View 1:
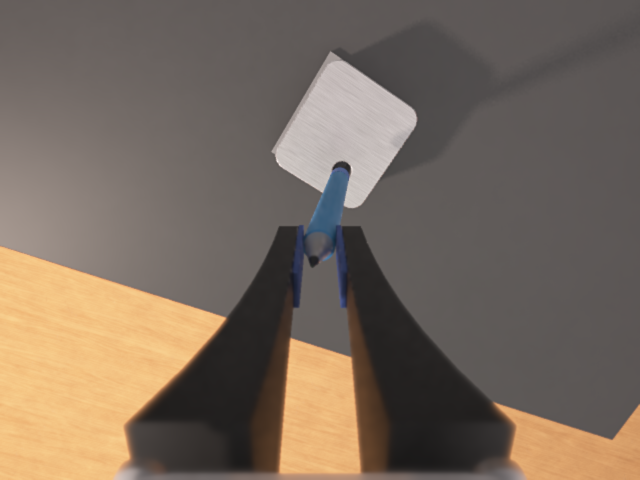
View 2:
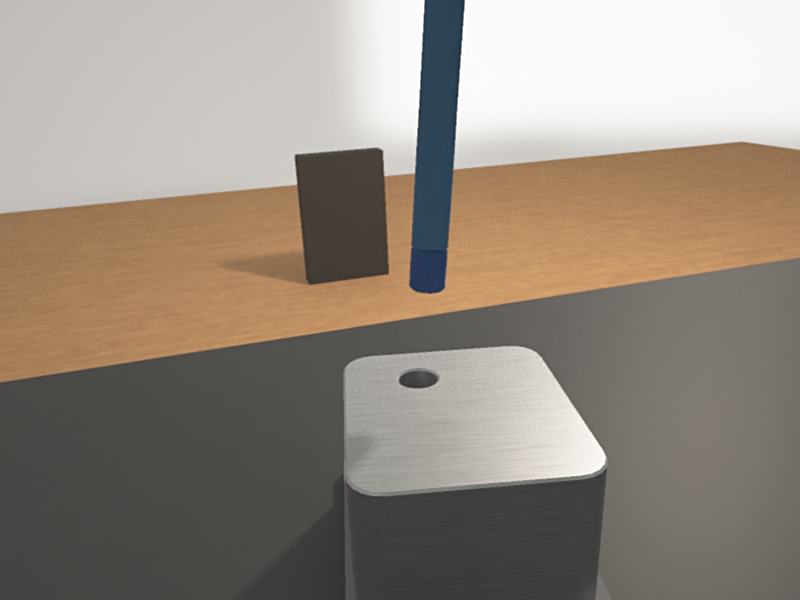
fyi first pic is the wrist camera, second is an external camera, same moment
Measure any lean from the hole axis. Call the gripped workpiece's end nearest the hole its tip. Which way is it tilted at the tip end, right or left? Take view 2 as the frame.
left

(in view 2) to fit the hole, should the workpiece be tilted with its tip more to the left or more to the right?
right

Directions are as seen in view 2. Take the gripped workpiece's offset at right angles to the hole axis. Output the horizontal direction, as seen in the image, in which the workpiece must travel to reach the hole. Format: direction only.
left

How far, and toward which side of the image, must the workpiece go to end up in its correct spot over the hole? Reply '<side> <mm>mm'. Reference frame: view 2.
left 3.7mm

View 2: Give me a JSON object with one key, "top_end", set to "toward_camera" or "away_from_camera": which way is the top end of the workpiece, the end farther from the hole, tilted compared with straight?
{"top_end": "away_from_camera"}

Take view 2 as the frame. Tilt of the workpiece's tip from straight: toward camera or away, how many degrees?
Toward, 3°
